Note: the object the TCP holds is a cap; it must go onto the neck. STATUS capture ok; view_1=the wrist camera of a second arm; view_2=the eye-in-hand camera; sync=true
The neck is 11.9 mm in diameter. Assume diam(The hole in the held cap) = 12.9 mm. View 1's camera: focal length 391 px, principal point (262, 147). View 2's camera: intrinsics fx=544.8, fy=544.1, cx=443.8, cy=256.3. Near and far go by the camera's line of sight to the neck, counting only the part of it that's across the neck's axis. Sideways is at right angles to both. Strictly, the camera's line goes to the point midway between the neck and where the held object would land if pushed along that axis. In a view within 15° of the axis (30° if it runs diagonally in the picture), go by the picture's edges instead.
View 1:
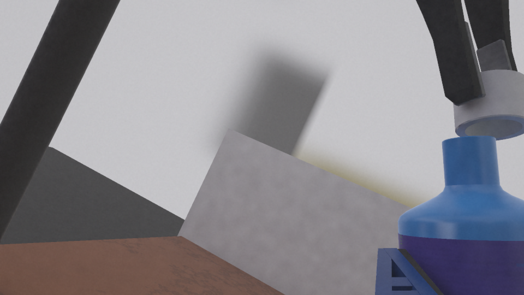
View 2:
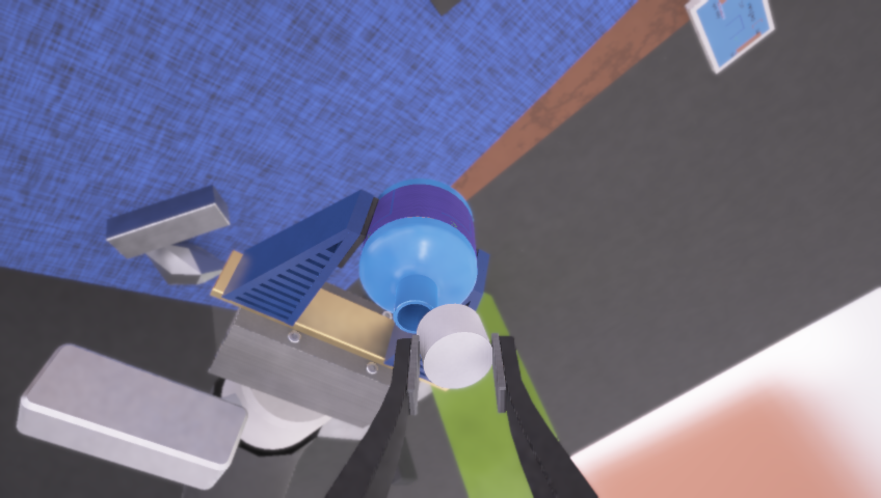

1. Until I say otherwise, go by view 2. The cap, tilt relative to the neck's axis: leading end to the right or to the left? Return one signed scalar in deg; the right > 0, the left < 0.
-10.4

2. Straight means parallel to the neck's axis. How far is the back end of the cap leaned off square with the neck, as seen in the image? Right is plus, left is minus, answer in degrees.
10.4°

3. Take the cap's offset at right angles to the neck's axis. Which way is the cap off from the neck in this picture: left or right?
right

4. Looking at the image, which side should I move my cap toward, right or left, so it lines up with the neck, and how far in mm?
Left, 9.1 mm

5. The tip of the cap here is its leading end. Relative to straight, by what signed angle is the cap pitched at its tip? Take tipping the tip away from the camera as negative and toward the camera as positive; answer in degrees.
-6.3°

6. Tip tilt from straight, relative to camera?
6.3° away from the camera.

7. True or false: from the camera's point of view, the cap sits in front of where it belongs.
False

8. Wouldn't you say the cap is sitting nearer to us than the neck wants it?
No
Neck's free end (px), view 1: (467, 139)
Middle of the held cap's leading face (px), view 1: (492, 129)
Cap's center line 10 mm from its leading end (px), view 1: (489, 94)
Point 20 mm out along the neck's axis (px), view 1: (461, 62)
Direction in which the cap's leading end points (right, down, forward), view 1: [-0.10, 0.94, -0.33]
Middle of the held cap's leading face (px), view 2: (449, 330)
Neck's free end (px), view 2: (415, 317)
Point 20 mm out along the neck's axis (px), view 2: (411, 374)
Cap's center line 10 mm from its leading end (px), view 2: (456, 354)
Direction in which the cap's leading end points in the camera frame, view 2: [-0.18, -0.48, 0.86]
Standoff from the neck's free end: 3.2 mm
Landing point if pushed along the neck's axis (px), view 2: (449, 322)
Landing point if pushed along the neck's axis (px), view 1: (494, 141)
